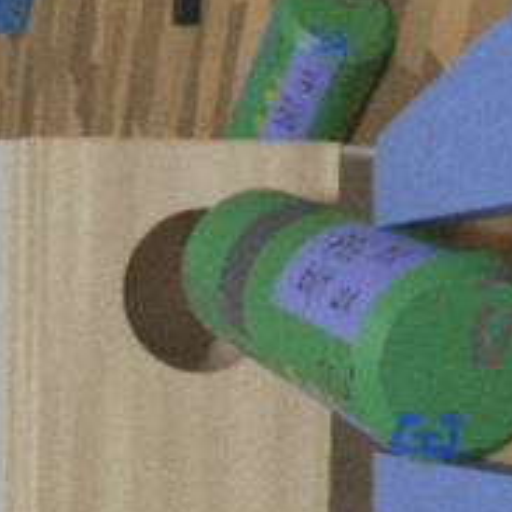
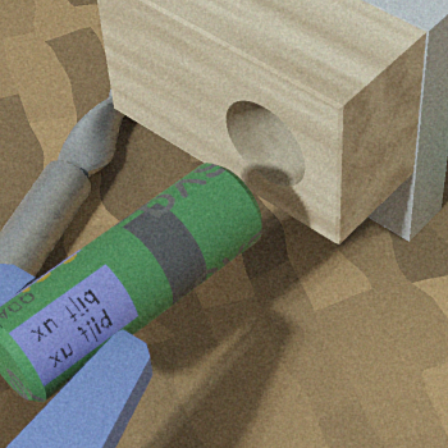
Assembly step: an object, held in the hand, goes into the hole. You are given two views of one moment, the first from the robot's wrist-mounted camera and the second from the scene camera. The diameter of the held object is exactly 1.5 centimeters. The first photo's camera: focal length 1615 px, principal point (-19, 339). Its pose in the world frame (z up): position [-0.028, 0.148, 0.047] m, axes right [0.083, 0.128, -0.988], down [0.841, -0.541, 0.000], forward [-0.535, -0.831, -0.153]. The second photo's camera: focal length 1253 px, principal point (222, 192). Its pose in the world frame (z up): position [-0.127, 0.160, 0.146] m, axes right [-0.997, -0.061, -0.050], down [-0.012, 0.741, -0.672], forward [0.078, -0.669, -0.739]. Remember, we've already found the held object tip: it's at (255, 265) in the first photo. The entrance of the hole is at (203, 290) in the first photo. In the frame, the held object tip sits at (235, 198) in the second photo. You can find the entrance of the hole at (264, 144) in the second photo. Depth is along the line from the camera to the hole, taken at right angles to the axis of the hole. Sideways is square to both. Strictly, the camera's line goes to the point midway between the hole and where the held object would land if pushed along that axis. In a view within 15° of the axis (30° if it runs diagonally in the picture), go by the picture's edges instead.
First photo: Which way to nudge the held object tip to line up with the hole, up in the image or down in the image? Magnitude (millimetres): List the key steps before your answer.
Tip at (255, 265), hole at (203, 290)
Gap along the axis ≈ 10.9 mm
Pushed straight in, it lands at (220, 261)
Its miss has a component of 32.1 px up in the image
Scale that way ≈ 9.9 px/mm
Offset = 32.1 / 9.9 = 3.2 mm
Answer: Down, 3.2 mm

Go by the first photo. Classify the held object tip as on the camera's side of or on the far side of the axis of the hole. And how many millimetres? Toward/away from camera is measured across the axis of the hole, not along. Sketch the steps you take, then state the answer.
The first photo: tip at (255, 265), hole at (203, 290)
The second photo: tip at (235, 198), hole at (264, 144)
Let g be the gap along the axis, d the offset away from the first photo's camera, and s the offset downward in the first photo
s ≈ -3.2 mm
In the first photo it looks 4.3 mm out along the axis: 0.29 g + 0.96 d + 0.03 s = 4.3
In the second photo it looks 9.2 mm out along the axis: 0.85 g + 0.48 d + 0.21 s = 9.2
Solving: g = 10.9 mm, d = 1.3 mm
Answer: Far side, 1.3 mm

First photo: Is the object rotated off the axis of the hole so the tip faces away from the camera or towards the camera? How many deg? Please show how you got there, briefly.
If it were straight, the object would be seen about 19° from end-on
It's seen about 20° from end-on
Its tail end leans 20 - 19 = 1° away from the camera, so its tip points towards the camera
Answer: Towards, 1 degree

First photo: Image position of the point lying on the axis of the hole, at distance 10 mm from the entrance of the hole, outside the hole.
(233, 297)

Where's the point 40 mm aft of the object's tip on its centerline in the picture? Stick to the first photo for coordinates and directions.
(434, 349)

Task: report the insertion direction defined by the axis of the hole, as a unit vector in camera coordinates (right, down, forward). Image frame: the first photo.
[-0.15, -0.09, 0.98]

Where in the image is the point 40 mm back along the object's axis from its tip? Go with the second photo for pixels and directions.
(33, 345)

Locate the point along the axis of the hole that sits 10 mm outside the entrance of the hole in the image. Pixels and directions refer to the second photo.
(224, 179)

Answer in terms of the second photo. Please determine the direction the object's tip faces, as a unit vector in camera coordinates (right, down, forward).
[0.73, -0.53, 0.43]

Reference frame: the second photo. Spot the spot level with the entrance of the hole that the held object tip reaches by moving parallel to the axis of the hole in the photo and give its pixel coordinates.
(279, 159)

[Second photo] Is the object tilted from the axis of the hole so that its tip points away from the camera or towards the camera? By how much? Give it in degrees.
Towards, 3 degrees

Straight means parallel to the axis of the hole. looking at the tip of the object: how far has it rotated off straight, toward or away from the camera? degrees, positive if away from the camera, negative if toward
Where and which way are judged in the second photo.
-3°
